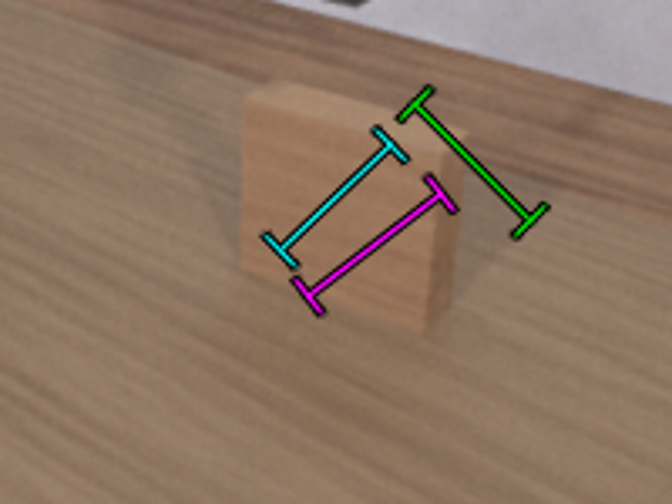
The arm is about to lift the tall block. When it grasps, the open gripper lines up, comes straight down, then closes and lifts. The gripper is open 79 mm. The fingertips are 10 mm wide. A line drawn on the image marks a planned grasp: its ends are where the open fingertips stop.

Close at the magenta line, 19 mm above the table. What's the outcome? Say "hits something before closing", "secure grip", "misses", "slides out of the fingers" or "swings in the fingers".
secure grip
